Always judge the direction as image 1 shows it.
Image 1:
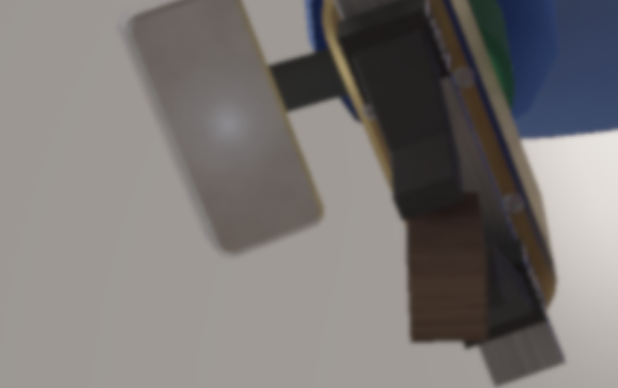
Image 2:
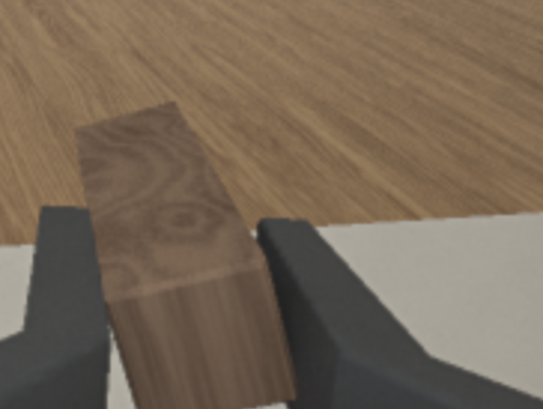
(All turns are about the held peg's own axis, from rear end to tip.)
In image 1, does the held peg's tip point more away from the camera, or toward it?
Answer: Toward
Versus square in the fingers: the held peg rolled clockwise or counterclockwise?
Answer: Clockwise
